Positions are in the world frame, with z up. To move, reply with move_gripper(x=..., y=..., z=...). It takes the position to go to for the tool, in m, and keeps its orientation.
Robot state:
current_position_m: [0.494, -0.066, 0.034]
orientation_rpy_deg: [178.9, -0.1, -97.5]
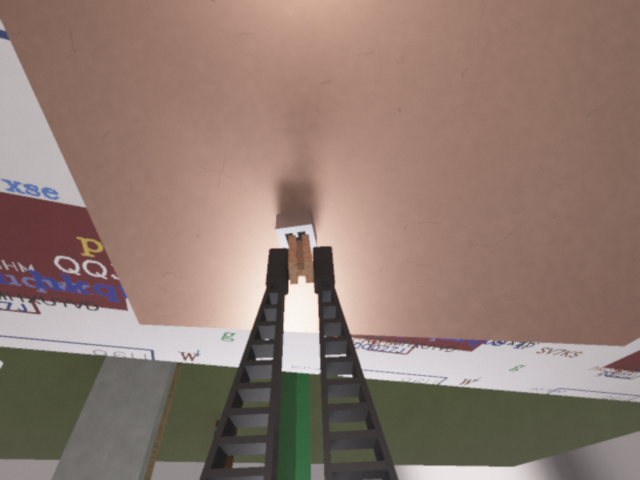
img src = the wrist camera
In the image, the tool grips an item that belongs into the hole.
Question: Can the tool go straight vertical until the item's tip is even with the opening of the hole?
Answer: move_gripper(x=0.494, y=-0.066, z=0.026)
